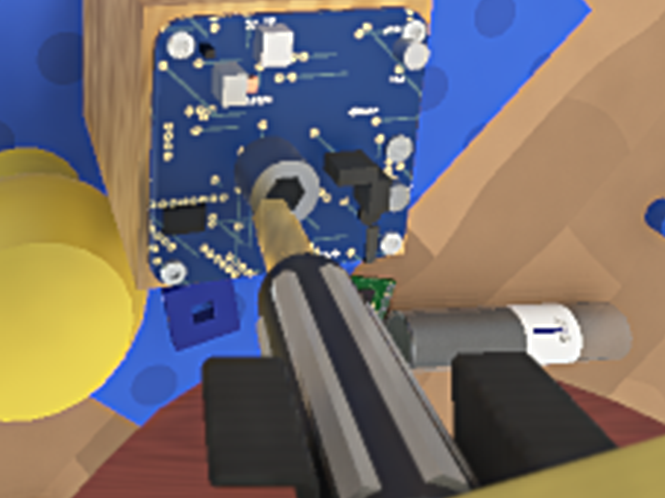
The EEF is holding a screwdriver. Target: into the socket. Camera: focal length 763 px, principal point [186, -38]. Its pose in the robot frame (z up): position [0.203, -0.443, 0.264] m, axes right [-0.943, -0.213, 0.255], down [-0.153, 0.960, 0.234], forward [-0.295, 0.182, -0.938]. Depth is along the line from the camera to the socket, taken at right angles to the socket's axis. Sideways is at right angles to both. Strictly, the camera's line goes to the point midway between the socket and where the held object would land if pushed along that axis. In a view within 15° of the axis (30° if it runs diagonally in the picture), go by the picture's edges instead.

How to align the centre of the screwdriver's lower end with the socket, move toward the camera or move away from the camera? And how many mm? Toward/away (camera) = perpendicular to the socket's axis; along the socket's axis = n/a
0.8 mm toward
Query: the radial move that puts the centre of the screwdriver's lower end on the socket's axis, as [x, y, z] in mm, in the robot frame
[-3.1, -4.3, 0.0]
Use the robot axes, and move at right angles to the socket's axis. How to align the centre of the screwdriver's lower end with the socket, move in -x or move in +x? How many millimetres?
3.1 mm -x
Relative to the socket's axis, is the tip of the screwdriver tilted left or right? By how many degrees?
3.2 degrees right
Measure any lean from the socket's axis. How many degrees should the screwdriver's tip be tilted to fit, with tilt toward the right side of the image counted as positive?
-3.2°
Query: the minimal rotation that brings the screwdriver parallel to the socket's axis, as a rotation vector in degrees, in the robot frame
[-13, -17, 0]
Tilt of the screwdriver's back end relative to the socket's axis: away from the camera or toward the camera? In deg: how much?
21.2 degrees toward
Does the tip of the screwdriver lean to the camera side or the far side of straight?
It leans to the far side, by 21.2°.
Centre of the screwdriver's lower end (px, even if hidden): [272, 216]
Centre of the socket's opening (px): [285, 194]
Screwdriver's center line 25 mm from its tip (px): [288, 255]
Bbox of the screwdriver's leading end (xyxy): [255, 200, 289, 232]
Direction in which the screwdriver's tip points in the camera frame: [-0.01, 0.04, 1.00]
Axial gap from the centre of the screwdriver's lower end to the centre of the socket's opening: 2.6 mm
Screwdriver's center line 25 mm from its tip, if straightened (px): [319, 287]
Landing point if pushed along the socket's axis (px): [268, 210]
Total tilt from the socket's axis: 21.4 degrees
